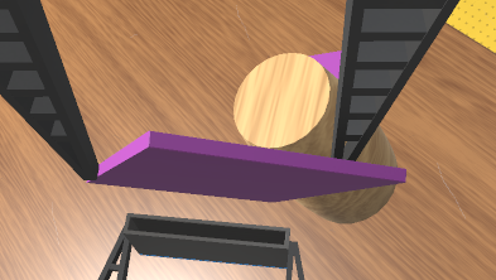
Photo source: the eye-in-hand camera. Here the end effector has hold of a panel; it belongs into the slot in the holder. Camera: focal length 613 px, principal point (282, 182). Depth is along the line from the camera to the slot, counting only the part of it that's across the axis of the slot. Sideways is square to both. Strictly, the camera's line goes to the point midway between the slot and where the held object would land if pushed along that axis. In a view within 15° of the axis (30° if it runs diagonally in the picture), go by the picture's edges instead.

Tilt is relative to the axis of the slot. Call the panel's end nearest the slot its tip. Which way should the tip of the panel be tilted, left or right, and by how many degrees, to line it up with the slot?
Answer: Right, 18.5 degrees

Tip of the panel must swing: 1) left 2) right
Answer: 2

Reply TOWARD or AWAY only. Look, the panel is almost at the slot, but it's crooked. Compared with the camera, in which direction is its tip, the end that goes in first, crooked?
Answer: AWAY

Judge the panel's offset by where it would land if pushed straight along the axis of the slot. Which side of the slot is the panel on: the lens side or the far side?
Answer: the lens side

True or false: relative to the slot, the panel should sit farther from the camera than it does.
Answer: True

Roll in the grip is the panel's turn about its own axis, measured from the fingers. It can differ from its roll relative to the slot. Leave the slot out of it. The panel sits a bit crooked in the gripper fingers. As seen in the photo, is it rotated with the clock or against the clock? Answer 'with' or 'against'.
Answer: with

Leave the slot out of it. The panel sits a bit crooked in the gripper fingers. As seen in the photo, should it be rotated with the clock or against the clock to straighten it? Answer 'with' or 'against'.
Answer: against

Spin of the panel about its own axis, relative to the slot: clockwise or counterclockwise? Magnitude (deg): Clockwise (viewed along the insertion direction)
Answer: 5.8° counterclockwise
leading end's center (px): (186, 188)
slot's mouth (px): (206, 230)
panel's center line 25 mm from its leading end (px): (214, 180)
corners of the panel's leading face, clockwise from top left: (87, 171), (273, 193), (272, 202), (86, 182)
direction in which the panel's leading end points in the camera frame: [-0.45, 0.09, 0.89]
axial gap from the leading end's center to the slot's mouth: 54 mm
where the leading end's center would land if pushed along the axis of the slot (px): (205, 239)
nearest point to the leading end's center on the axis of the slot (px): (188, 177)
